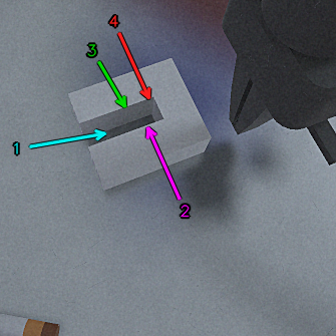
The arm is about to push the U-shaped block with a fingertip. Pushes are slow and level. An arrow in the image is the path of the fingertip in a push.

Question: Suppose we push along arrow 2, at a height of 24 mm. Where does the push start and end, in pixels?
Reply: From (179, 198) to (148, 128)

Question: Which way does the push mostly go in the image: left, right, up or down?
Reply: up

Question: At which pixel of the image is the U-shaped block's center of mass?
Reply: (141, 122)

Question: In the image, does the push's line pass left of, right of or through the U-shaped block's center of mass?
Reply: Through it

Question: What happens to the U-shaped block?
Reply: It slides along with almost no turn.
